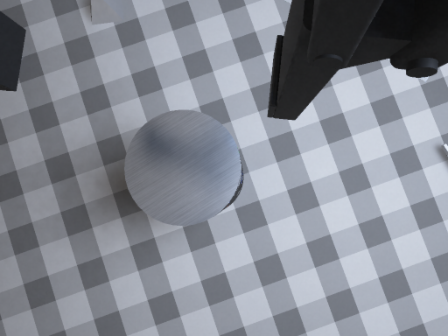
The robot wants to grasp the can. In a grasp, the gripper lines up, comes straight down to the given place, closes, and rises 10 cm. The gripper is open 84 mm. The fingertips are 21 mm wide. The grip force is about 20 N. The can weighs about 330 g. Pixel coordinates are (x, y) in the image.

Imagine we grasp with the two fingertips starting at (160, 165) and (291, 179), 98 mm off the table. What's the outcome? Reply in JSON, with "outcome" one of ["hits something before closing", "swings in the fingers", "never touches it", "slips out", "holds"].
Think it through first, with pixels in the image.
Way in: a finger hits the can at (146, 180).
Answer: {"outcome": "hits something before closing"}
